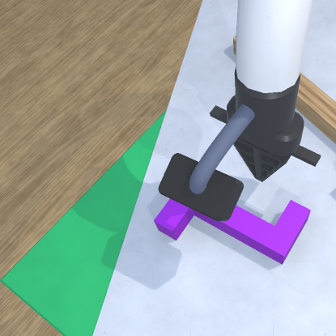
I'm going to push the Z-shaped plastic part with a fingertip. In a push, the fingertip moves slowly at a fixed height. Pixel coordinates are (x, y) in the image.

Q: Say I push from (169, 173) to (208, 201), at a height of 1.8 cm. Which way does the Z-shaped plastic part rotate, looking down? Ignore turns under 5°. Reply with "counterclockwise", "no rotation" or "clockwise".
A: no rotation
